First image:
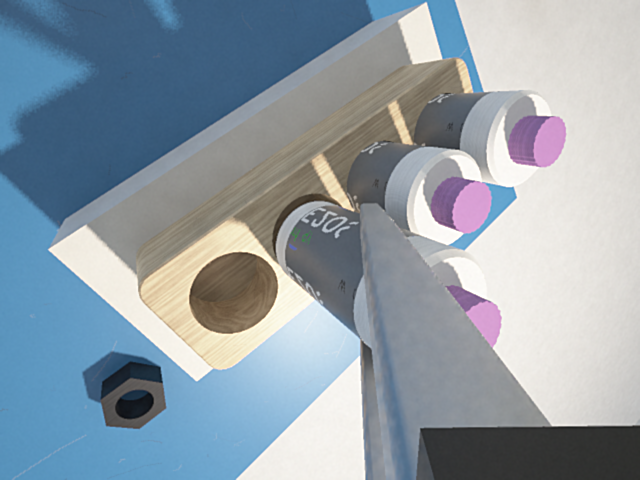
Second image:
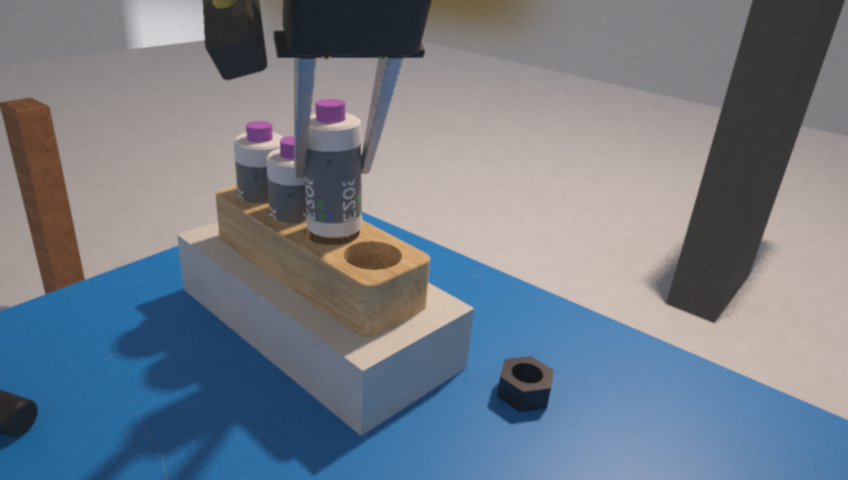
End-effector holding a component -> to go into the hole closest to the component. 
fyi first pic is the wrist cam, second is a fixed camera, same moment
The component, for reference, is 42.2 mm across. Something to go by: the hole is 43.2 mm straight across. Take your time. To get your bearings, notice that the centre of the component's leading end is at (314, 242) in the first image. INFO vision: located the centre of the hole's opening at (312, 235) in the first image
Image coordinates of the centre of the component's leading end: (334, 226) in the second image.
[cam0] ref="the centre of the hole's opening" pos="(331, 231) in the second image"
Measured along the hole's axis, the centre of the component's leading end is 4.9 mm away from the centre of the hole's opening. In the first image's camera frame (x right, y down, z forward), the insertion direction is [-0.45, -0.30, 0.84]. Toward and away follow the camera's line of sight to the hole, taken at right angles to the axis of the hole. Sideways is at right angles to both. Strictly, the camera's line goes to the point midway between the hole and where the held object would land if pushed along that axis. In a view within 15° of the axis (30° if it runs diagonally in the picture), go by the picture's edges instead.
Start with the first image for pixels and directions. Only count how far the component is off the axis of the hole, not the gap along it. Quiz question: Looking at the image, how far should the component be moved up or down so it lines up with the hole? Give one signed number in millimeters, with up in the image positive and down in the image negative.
+2.5 mm

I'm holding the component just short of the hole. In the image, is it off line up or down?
down

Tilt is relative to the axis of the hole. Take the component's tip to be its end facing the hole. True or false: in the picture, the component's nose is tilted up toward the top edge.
False

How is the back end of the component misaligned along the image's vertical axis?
Tilted up
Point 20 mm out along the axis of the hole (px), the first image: (331, 247)
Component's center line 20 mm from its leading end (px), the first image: (334, 254)
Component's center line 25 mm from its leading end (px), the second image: (333, 197)
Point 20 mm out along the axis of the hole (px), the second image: (332, 208)
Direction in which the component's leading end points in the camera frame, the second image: [-0.03, 0.89, 0.45]
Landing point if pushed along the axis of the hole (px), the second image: (334, 232)
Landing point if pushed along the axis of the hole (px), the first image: (310, 239)
